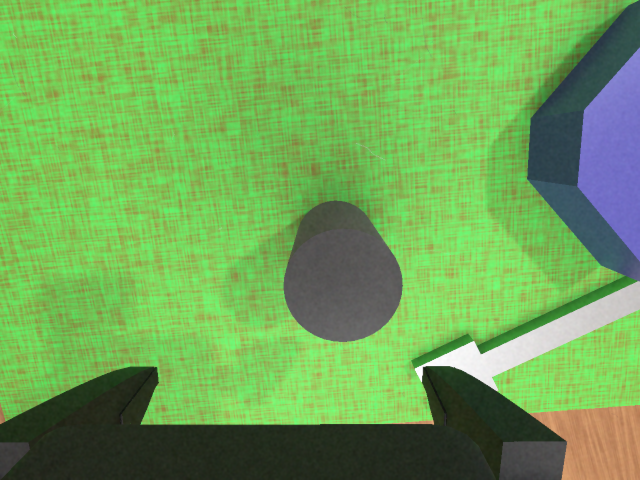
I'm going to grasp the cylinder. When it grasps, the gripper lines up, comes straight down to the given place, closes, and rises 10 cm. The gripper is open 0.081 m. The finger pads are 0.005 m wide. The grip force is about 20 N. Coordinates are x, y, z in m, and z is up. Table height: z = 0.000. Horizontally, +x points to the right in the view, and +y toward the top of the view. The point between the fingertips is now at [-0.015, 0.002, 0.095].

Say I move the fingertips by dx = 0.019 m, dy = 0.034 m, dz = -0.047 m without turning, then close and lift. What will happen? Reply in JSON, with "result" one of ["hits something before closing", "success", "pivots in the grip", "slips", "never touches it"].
{"result": "success"}
